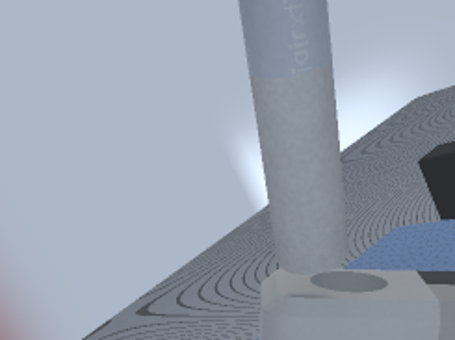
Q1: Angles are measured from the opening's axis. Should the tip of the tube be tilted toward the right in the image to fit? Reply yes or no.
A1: no

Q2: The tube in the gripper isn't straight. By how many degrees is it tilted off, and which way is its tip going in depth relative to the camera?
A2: 11°, tip away from the camera

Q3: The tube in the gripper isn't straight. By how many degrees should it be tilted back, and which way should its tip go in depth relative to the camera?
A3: 11°, tip toward the camera

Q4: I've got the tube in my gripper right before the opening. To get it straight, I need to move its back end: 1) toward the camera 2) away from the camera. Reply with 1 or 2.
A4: 2

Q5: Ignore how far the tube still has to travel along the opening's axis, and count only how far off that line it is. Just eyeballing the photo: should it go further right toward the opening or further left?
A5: It should go further right.

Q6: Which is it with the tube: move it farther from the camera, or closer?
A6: Move it farther from the camera, 6.7 mm.
